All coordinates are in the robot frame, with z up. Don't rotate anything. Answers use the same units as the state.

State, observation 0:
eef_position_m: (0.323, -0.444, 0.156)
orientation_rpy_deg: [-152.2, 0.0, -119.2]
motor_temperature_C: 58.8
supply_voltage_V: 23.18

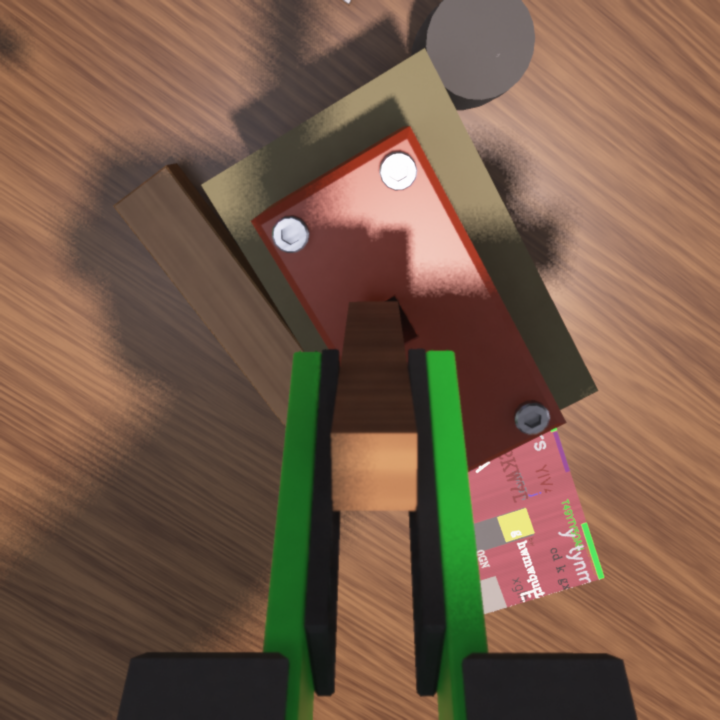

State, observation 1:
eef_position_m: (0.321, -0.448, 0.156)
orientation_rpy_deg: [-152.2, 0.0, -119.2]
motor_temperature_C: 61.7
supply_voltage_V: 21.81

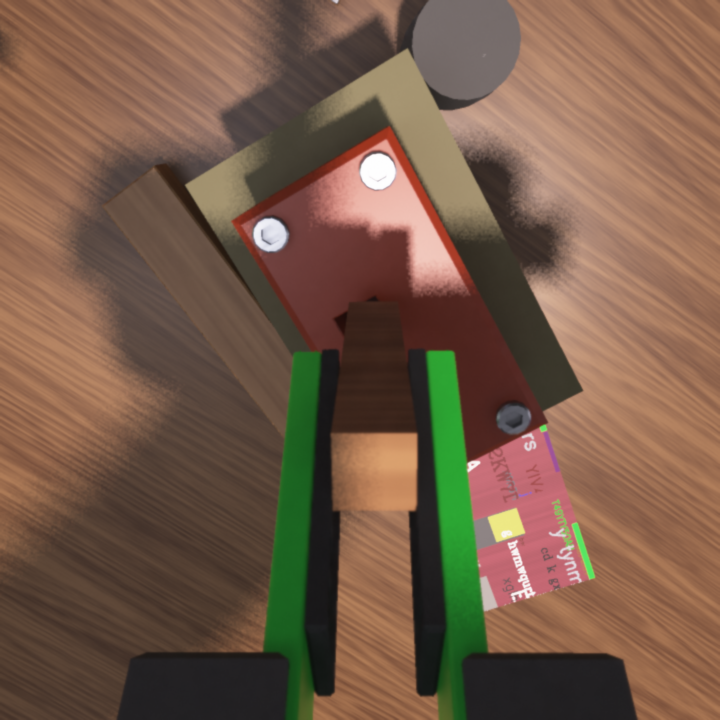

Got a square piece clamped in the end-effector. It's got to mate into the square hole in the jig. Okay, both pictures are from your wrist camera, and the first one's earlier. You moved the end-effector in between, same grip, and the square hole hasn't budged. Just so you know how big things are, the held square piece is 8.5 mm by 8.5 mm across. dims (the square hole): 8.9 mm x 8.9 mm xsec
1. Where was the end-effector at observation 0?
(0.323, -0.444, 0.156)
